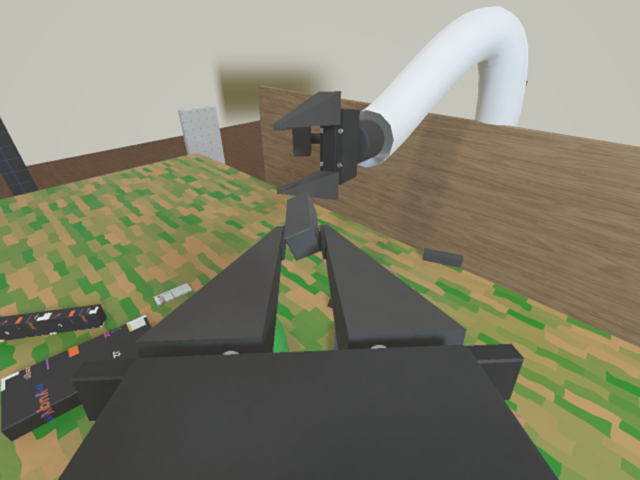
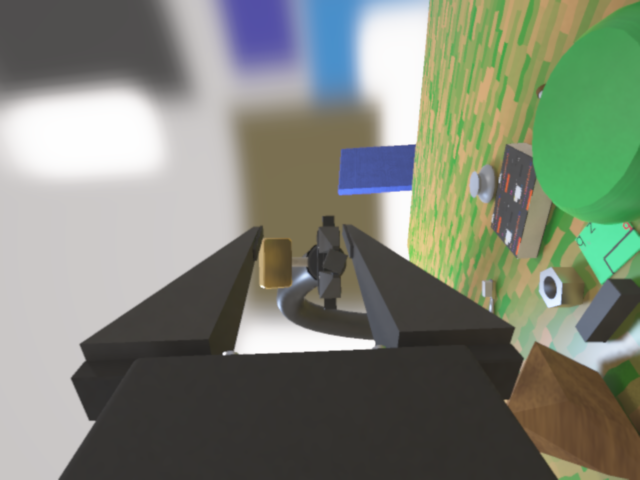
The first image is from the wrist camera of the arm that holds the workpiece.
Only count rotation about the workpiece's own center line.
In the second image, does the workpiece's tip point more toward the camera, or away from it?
toward
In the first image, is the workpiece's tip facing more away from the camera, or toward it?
away
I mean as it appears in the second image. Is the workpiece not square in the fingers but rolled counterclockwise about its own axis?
no
